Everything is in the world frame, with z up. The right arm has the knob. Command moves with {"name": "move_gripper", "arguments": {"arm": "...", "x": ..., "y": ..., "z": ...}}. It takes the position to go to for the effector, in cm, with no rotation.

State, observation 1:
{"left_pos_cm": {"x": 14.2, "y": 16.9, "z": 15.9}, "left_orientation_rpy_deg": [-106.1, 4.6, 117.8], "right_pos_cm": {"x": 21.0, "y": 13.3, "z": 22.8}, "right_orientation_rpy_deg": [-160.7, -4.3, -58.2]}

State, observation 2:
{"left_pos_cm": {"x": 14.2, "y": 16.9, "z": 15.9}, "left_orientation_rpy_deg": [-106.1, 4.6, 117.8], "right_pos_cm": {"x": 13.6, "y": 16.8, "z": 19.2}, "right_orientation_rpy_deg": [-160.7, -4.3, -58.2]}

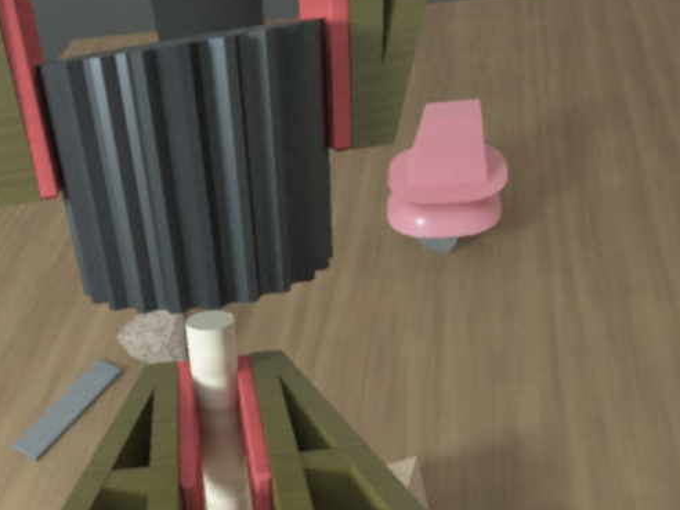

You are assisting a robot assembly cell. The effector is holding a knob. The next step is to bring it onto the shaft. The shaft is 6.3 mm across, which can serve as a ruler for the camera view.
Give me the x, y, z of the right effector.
{"x": 13.6, "y": 16.8, "z": 19.2}
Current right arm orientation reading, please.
[-160.7, -4.3, -58.2]
